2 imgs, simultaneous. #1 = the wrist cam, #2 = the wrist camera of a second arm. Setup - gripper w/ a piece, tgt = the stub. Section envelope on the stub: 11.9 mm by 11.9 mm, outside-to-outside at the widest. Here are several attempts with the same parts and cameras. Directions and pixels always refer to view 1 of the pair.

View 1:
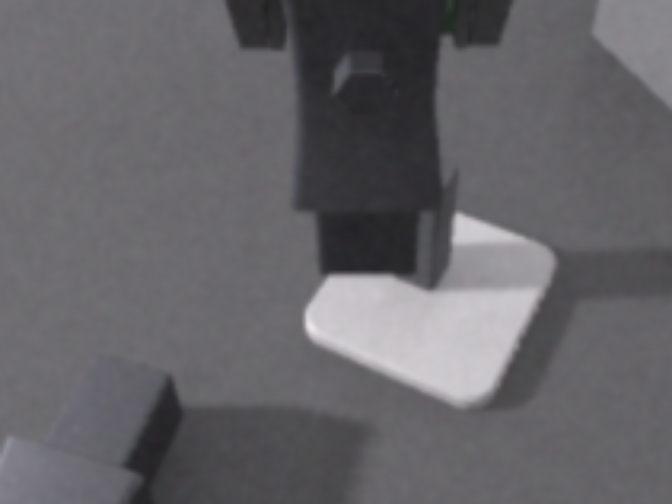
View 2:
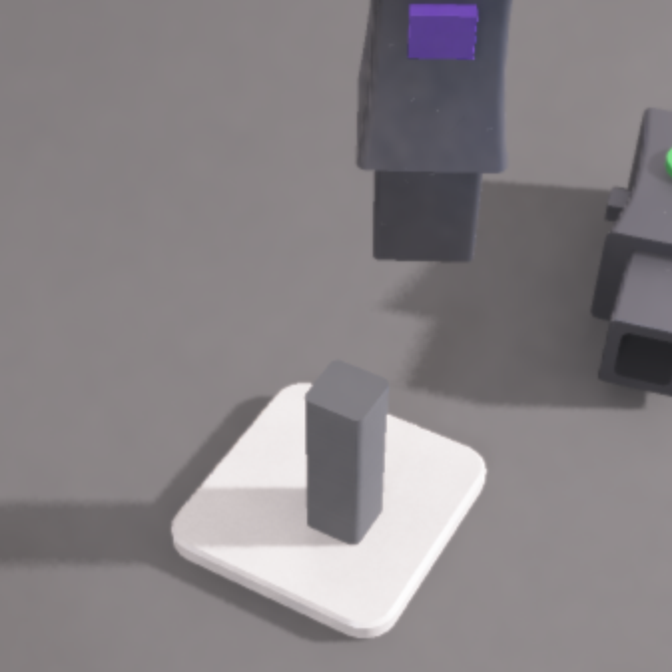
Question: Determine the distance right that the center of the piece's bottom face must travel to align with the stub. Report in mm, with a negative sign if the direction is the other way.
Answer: +11.9
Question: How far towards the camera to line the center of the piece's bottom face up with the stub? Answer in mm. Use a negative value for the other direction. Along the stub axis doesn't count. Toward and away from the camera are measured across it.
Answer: -31.4
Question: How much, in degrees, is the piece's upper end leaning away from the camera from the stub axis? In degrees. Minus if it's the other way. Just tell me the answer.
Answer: 0
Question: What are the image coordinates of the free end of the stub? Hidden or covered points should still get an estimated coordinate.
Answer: [426, 167]

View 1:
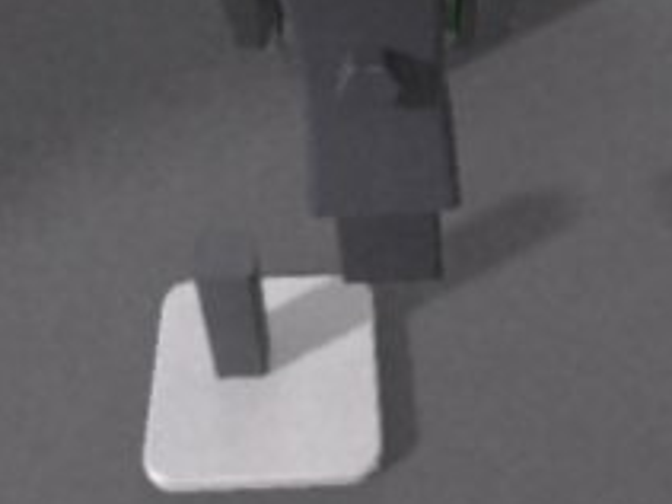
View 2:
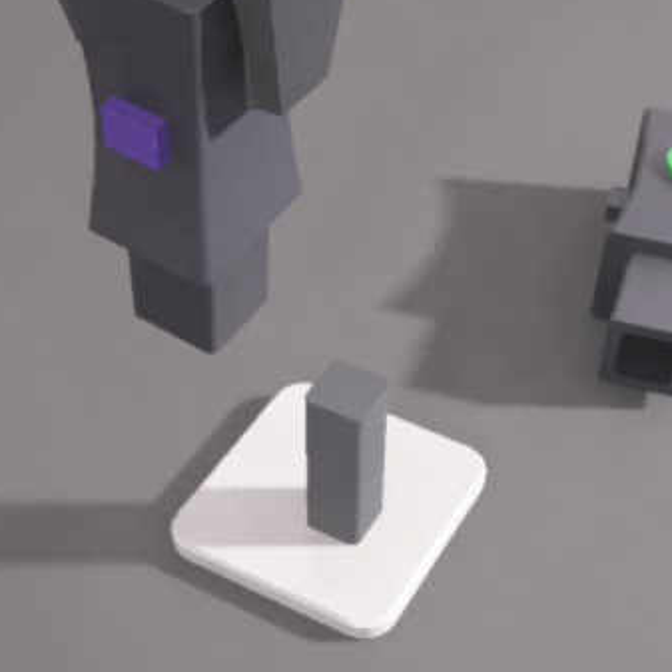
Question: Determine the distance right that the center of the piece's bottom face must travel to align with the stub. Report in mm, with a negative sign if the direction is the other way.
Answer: -32.2
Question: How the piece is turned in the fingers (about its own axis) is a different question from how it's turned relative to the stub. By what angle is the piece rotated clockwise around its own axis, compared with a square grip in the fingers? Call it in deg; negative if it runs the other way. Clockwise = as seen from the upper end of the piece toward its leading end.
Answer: 0
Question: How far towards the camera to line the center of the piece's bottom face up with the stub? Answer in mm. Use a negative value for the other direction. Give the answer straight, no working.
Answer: -4.9
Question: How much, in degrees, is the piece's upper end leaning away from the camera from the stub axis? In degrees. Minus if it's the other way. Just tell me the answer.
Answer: +3
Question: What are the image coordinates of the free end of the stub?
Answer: [224, 252]

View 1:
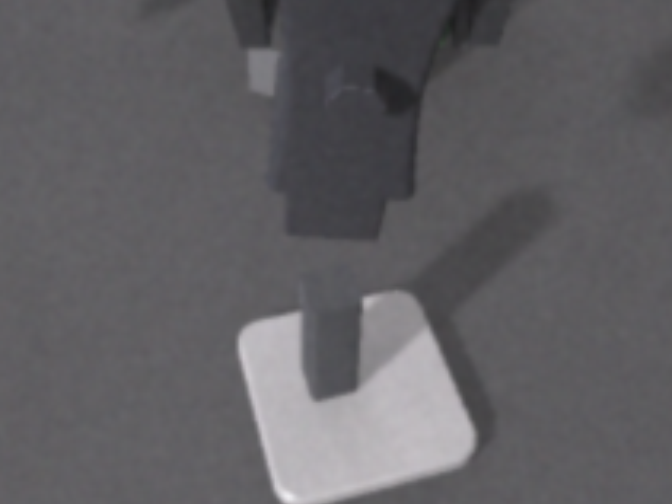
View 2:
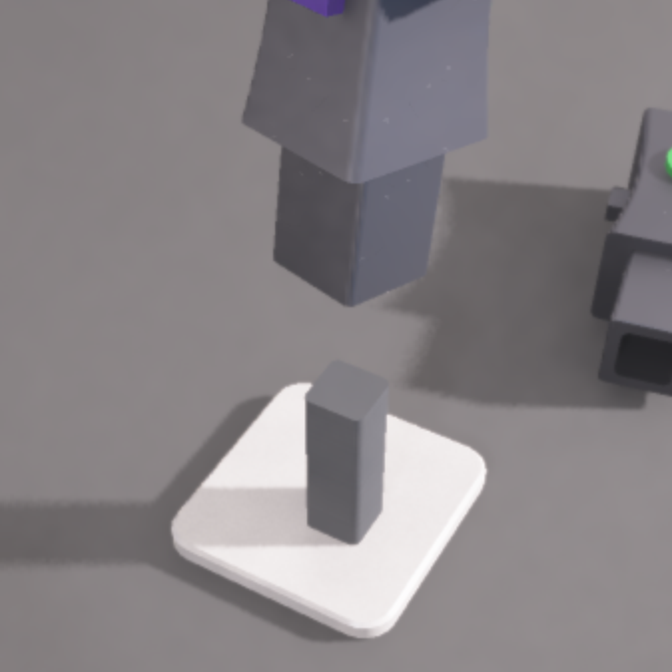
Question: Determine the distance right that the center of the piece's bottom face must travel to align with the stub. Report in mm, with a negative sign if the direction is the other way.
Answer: +0.1
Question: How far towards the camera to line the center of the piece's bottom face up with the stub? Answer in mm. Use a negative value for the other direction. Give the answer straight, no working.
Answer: -0.1
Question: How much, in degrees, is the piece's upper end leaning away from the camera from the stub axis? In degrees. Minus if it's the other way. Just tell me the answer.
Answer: -11
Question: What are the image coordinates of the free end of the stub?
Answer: [331, 287]

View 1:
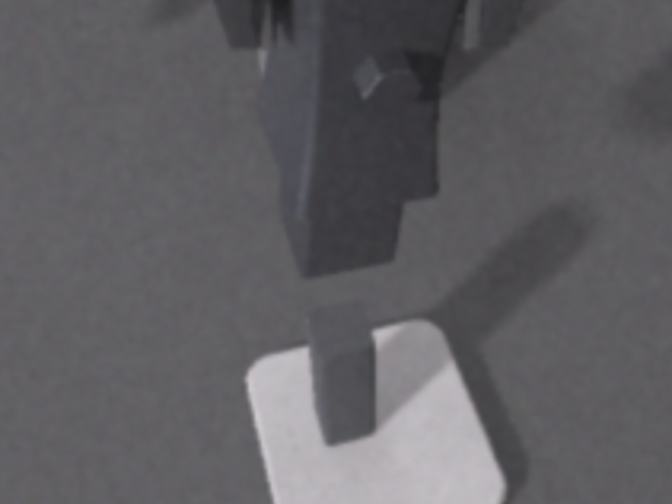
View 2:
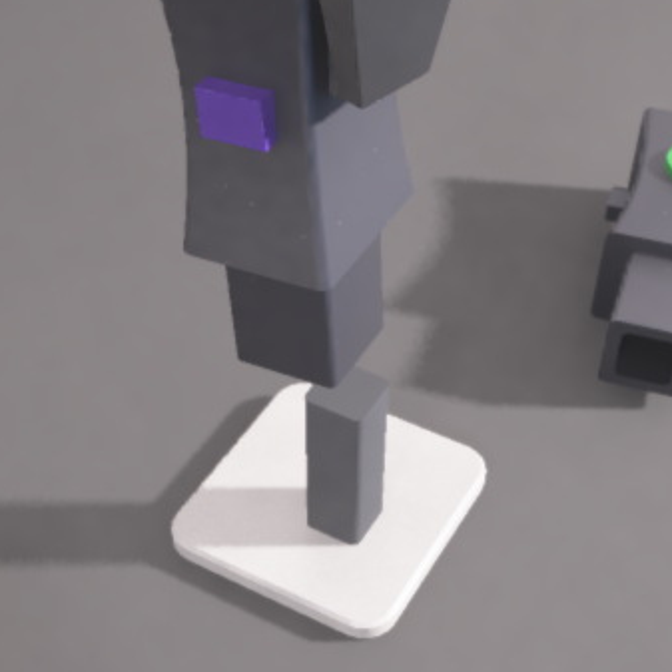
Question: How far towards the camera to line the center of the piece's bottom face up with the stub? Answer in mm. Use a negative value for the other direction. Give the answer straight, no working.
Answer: +9.1
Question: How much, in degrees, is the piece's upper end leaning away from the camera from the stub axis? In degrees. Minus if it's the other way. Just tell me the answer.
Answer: -1
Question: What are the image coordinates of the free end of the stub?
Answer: [340, 327]
